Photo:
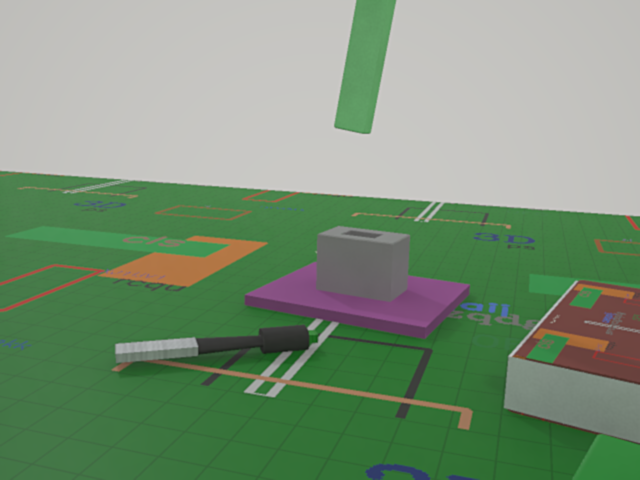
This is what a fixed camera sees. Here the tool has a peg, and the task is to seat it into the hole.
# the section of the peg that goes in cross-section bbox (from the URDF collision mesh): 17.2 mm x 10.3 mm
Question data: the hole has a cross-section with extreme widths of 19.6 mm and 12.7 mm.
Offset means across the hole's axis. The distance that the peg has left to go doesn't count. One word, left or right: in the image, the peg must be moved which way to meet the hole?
right
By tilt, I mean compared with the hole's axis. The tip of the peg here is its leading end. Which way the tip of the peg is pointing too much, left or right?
It points too much to the left.
